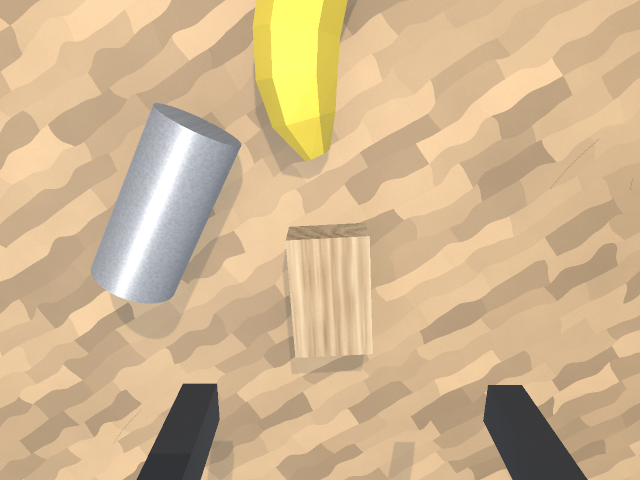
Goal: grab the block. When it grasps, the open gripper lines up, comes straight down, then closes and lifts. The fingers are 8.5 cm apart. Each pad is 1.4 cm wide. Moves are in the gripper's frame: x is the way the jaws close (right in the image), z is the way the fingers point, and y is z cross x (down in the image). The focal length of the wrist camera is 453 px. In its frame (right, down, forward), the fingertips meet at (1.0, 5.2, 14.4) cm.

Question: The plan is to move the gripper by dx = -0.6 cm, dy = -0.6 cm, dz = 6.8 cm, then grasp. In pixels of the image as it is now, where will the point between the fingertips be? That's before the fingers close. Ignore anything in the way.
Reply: (329, 295)

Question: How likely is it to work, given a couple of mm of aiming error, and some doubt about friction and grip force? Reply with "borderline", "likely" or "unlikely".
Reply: borderline
